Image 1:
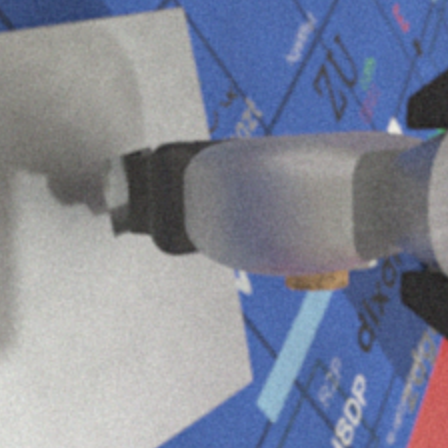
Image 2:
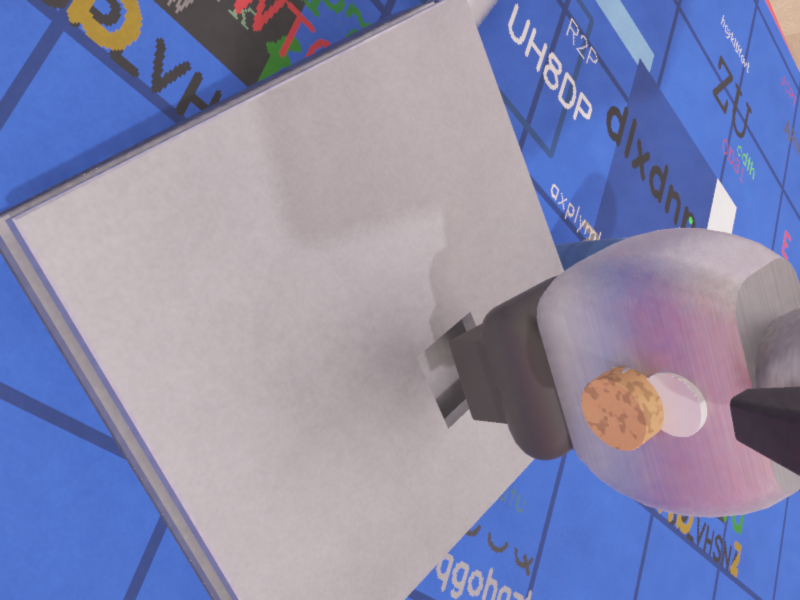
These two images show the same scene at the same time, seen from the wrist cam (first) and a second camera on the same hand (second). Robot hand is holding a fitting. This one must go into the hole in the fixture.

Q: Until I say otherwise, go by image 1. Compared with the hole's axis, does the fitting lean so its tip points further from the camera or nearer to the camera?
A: further

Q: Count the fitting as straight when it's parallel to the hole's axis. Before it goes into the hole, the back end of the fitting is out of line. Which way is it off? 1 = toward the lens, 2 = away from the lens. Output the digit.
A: 1

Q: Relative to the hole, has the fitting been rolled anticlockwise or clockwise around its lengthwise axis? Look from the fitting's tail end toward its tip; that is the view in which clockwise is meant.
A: clockwise

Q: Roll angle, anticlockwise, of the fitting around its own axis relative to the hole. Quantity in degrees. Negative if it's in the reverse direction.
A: -10

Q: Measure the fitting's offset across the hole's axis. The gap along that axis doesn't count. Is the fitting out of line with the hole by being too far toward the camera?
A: Yes

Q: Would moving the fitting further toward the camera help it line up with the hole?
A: No

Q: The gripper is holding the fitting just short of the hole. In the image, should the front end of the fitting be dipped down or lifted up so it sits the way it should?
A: down

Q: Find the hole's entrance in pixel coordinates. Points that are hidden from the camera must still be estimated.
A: (133, 190)

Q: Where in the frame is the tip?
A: (154, 192)

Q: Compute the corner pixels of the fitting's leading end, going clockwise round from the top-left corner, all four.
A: (126, 158), (178, 154), (181, 223), (129, 231)

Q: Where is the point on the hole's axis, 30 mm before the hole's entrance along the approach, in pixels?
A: (242, 185)

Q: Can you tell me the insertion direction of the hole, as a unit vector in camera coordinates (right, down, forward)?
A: [-0.65, 0.09, 0.75]

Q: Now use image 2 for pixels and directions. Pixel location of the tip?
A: (487, 363)

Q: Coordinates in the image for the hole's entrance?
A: (459, 369)

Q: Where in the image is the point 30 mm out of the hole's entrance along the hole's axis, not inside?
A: (584, 382)

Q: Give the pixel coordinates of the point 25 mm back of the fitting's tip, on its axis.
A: (591, 367)

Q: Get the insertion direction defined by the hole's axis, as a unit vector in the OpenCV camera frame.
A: [-0.66, -0.01, 0.75]

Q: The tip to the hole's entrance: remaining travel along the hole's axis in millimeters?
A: 9 mm

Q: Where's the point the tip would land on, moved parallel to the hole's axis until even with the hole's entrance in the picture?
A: (455, 360)

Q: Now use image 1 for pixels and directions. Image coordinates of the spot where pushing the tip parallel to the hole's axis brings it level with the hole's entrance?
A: (126, 193)
